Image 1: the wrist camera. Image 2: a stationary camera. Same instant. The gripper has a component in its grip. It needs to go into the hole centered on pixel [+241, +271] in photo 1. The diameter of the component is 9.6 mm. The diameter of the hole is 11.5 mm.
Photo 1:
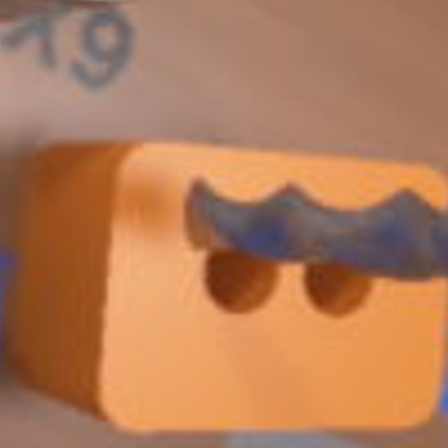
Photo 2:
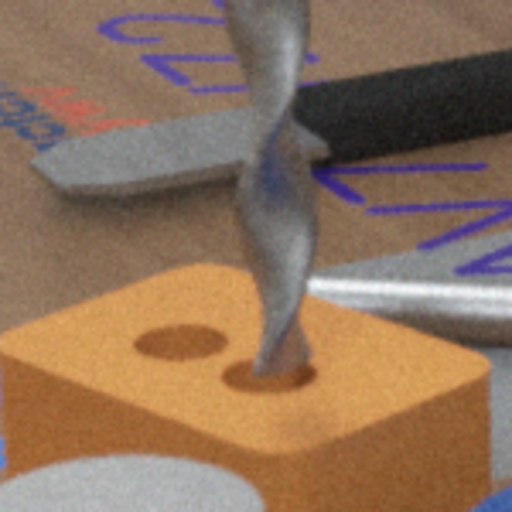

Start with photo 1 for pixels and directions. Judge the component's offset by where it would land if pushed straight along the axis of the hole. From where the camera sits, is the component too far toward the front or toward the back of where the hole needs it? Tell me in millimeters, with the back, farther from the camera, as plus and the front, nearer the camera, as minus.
-11 mm
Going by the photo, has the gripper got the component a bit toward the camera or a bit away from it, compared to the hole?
A bit toward the camera, 11 mm.
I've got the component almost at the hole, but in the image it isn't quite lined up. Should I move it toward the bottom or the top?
bottom
